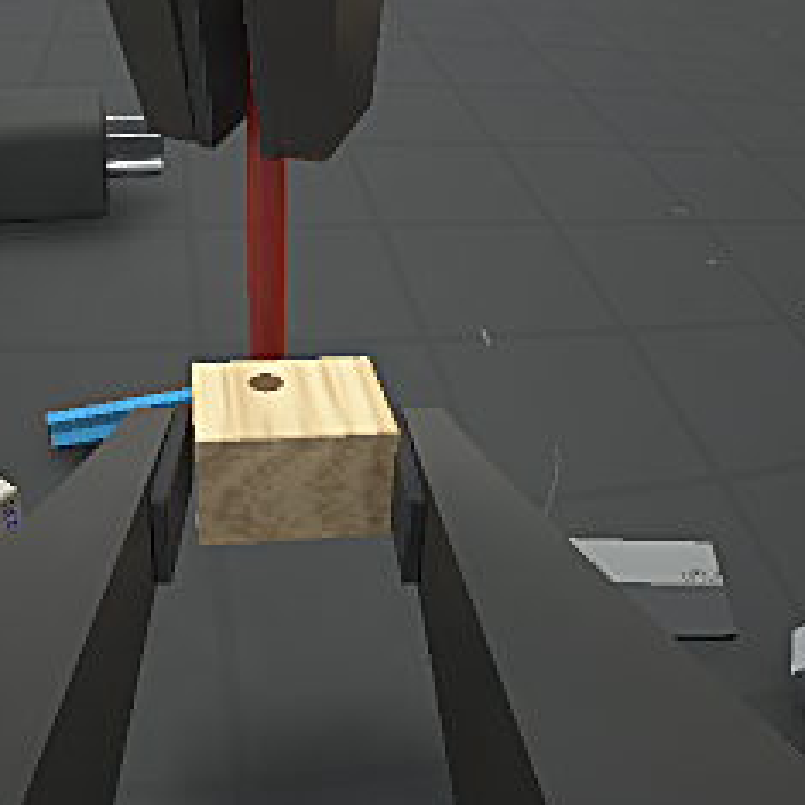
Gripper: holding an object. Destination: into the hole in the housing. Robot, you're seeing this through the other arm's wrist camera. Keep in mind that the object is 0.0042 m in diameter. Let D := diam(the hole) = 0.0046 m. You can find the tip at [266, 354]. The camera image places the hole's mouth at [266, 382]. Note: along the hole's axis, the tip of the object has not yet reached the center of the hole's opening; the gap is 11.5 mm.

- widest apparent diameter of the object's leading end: 37 px
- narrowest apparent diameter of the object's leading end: 15 px
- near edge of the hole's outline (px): [266, 391]
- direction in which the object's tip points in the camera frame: [0.00, 0.96, 0.28]
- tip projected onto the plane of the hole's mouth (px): [265, 439]
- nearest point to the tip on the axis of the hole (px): [267, 303]
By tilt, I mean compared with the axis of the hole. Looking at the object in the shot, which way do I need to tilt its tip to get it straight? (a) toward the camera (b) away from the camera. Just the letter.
b
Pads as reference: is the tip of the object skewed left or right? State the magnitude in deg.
right, 4°
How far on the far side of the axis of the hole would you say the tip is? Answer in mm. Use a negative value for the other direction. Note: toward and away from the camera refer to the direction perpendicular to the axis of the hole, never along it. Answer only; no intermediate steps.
-13.6
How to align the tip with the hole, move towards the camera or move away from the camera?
away
